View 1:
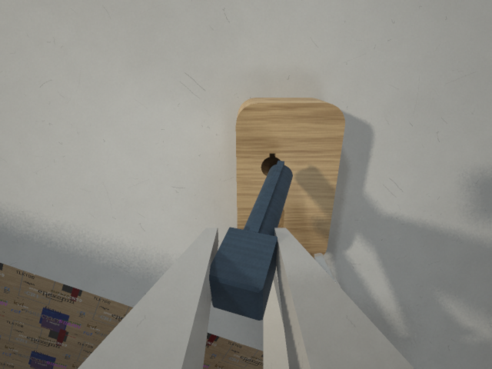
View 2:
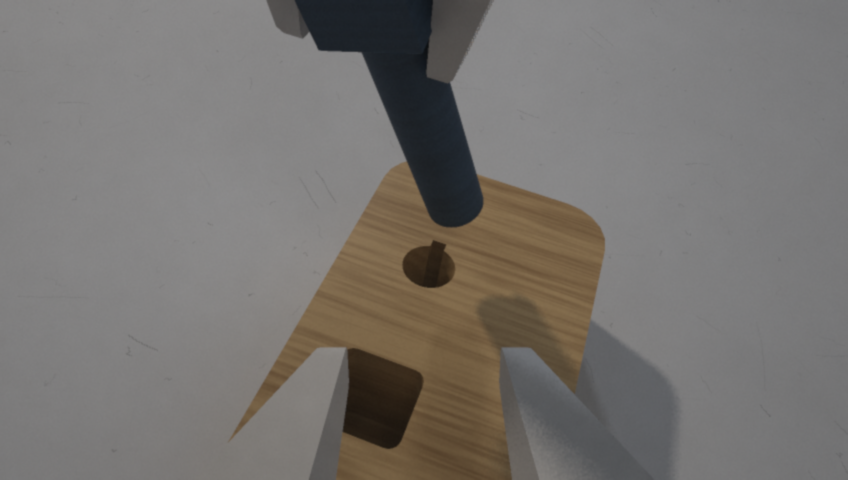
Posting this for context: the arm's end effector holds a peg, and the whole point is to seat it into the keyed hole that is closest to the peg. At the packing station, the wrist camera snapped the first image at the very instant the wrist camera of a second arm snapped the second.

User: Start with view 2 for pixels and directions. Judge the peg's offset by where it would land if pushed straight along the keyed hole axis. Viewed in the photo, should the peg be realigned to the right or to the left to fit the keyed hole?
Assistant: Left
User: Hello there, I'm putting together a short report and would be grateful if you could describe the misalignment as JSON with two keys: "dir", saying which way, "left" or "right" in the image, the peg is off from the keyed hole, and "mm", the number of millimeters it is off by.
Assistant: {"dir": "right", "mm": 2.9}
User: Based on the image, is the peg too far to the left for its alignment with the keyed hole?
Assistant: No
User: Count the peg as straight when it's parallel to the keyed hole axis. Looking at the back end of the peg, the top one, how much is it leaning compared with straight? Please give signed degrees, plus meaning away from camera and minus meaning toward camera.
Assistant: -11°
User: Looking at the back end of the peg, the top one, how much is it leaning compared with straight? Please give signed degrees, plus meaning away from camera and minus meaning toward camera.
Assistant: -11°
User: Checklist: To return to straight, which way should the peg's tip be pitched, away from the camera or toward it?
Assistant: The tip should be pitched 11° toward the camera.
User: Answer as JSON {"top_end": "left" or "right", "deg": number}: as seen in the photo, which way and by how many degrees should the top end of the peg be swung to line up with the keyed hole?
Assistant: {"top_end": "right", "deg": 19}
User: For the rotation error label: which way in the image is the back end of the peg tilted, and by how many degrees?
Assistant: Left, 19°
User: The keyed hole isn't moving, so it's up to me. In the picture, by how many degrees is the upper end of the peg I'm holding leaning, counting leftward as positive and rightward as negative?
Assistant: 19°
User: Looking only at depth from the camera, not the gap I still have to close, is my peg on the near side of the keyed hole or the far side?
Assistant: It's on the far side.
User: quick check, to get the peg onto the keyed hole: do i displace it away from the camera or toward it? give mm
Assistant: toward the camera, 2.4 mm
